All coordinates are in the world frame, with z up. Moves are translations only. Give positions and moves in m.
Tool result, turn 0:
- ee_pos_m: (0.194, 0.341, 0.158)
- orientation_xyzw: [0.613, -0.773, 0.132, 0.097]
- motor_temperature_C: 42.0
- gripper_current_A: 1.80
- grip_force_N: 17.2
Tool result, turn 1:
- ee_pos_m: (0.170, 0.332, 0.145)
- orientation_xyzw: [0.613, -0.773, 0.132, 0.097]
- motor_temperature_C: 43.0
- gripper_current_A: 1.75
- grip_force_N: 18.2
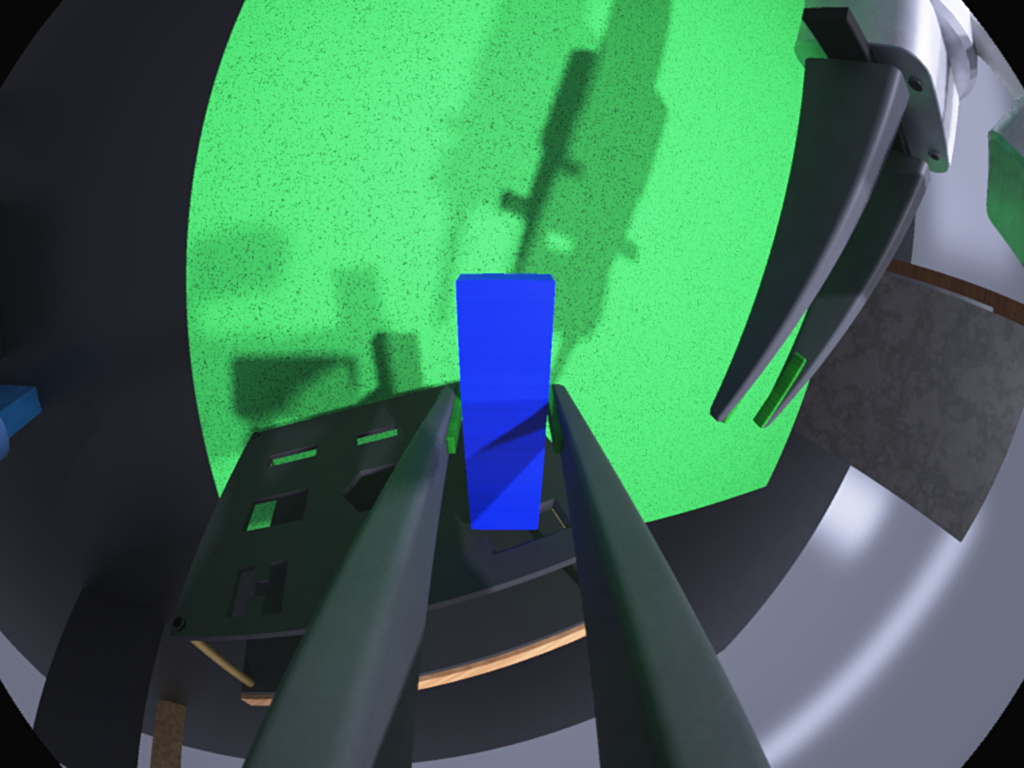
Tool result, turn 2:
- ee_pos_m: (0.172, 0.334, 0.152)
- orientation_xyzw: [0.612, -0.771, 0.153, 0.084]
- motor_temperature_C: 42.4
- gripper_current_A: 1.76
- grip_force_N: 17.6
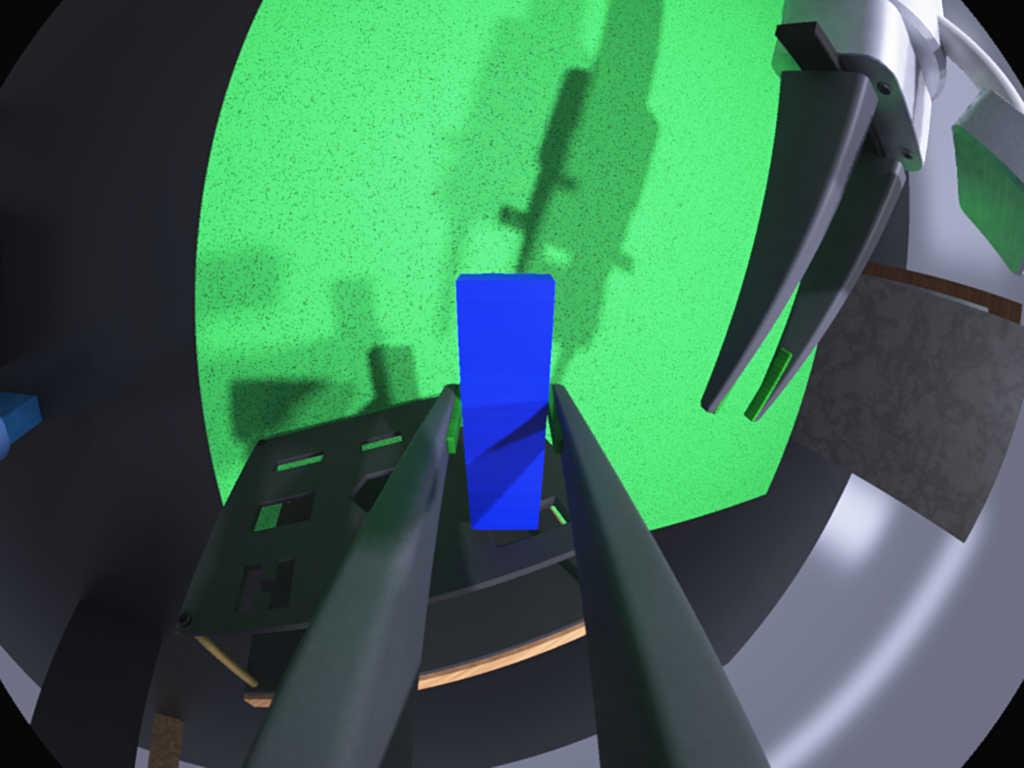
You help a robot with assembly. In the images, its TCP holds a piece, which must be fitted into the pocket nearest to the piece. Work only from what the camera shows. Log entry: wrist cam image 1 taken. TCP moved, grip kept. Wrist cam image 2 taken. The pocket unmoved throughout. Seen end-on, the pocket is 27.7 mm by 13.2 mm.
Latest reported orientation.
[0.612, -0.771, 0.153, 0.084]
